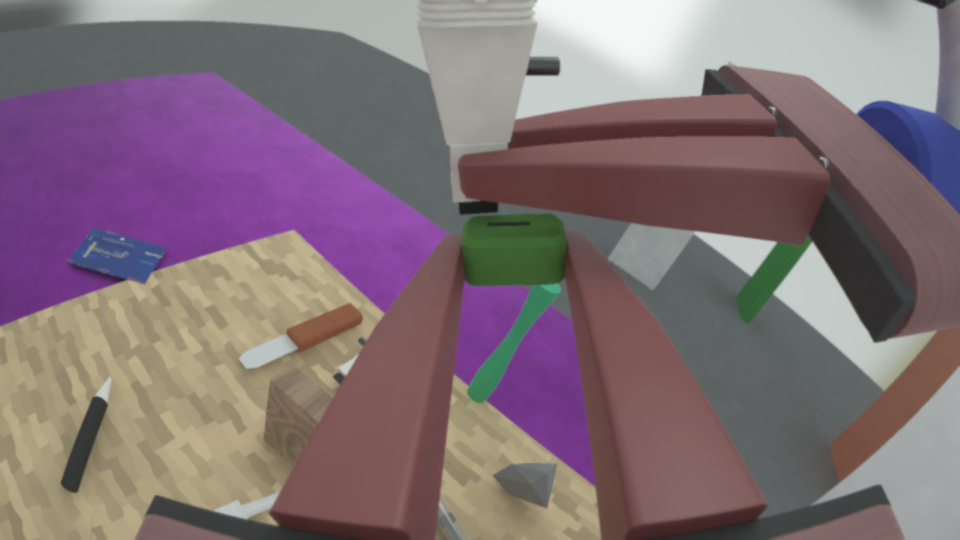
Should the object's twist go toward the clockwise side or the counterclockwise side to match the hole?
clockwise
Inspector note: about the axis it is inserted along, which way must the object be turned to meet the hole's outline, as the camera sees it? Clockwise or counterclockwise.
clockwise
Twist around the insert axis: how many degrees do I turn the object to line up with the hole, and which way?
8°, clockwise
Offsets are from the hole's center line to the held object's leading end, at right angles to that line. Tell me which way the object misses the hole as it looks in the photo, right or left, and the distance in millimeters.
Left, 9.1 millimeters
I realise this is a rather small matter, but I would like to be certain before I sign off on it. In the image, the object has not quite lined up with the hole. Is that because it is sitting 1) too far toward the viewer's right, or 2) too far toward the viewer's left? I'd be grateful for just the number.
2
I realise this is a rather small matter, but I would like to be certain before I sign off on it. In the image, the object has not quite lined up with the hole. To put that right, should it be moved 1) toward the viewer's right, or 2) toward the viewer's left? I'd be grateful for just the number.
1
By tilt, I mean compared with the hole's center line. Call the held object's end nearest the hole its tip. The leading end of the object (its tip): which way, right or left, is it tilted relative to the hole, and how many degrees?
Left, 3°
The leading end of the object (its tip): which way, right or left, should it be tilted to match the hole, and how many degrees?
Right, 3°
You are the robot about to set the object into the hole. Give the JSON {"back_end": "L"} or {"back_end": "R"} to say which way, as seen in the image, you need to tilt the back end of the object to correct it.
{"back_end": "L"}
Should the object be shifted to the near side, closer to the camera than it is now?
Yes
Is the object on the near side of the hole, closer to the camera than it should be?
No
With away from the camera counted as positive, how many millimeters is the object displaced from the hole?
6.5 mm
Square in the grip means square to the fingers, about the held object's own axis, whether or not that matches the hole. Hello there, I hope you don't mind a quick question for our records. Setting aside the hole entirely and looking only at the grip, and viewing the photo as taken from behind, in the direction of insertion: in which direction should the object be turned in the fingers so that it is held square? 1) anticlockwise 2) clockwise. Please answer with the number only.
2
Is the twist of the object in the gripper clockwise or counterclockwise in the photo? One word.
counterclockwise
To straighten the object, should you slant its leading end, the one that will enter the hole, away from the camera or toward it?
toward
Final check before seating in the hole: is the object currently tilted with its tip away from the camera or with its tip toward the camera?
It is tilted with its tip 6° away from the camera.
